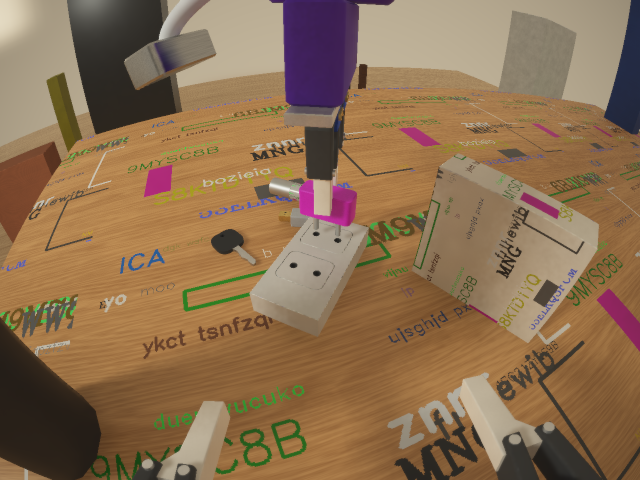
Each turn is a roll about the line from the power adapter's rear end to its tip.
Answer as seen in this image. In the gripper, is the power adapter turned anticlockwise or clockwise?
clockwise

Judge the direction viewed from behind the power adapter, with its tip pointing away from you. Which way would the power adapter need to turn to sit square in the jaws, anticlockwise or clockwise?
anticlockwise

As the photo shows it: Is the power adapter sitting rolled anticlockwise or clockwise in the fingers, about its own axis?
clockwise

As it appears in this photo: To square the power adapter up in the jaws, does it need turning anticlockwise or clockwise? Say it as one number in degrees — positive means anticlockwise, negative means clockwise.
15
